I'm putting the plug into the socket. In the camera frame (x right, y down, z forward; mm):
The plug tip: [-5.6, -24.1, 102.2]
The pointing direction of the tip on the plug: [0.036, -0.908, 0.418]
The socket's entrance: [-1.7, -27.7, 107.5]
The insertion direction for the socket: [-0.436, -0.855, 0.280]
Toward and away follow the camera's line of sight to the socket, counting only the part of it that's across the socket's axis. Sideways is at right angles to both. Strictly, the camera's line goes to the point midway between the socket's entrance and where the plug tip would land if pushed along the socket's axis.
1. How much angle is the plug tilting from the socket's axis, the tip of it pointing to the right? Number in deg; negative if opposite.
25
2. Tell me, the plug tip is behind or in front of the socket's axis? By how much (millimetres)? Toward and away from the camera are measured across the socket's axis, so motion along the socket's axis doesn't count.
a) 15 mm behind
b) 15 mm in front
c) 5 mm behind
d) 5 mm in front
d
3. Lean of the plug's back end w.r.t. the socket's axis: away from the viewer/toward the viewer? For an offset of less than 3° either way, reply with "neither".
toward
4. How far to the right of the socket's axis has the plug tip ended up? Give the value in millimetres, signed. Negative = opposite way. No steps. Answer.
-5
